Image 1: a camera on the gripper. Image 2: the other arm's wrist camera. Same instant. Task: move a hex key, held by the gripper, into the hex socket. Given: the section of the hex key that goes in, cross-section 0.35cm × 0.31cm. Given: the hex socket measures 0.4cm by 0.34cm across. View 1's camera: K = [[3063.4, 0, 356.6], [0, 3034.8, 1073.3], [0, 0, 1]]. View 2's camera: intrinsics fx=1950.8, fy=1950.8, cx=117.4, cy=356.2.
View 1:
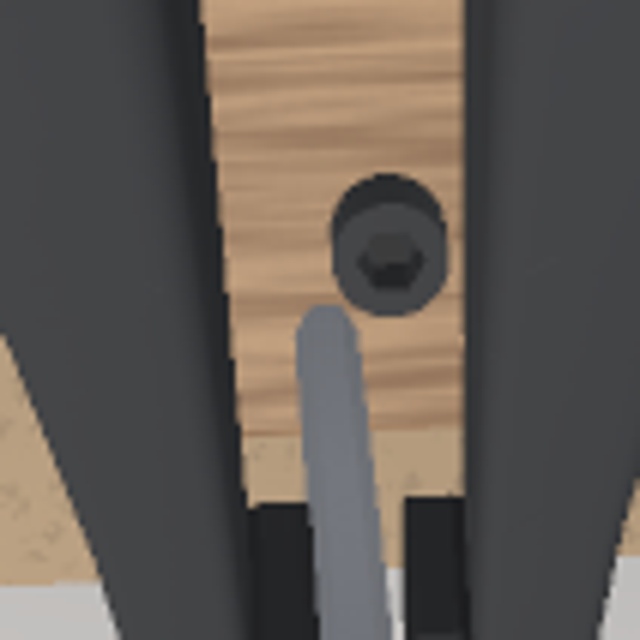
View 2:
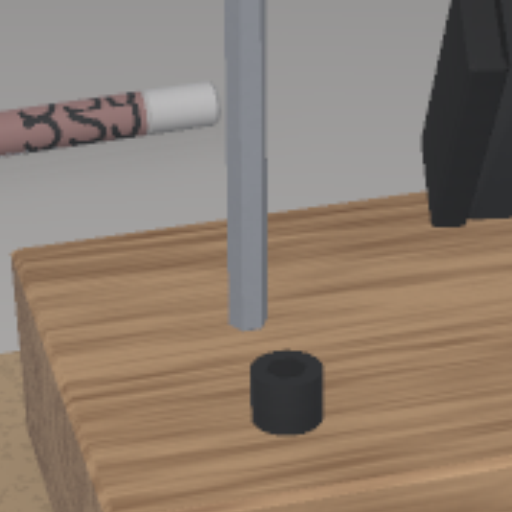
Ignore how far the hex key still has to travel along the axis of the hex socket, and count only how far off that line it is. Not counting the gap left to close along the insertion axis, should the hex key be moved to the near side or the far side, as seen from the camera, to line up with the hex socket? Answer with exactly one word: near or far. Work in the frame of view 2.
far
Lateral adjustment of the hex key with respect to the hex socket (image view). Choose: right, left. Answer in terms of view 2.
Right
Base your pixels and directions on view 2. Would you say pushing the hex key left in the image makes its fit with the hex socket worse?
Yes
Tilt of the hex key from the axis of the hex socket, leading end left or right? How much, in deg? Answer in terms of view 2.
left, 1.0 degrees
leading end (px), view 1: (326, 330)
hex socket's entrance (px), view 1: (391, 261)
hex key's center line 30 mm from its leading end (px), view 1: (348, 574)
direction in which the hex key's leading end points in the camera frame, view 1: [-0.04, -0.59, 0.81]
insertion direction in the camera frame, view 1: [-0.03, -0.57, 0.82]
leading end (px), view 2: (247, 323)
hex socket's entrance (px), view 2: (286, 368)
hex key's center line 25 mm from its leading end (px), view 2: (245, 60)
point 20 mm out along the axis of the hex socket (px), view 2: (282, 168)
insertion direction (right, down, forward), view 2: [0.06, 0.87, 0.49]
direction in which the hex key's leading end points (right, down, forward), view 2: [0.04, 0.86, 0.51]
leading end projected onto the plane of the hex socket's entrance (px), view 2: (249, 382)
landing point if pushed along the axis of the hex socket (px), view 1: (323, 291)
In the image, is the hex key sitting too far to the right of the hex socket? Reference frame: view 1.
No
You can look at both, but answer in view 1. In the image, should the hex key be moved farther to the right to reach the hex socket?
Yes
